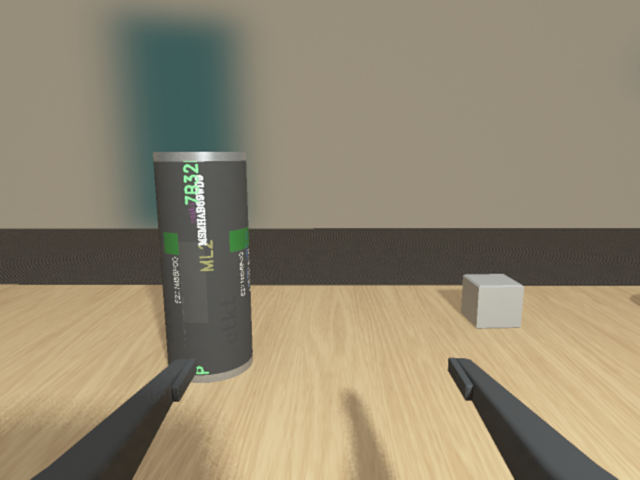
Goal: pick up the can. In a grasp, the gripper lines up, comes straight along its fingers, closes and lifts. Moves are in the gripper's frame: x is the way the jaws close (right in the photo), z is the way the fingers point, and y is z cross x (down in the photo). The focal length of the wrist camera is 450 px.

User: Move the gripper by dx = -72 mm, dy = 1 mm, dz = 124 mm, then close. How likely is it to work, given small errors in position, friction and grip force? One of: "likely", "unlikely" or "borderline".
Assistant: borderline

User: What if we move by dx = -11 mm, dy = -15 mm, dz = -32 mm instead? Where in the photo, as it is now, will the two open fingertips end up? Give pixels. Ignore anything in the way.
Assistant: (112, 365) and (443, 364)

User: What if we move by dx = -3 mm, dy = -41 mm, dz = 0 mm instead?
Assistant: (178, 235) and (443, 234)
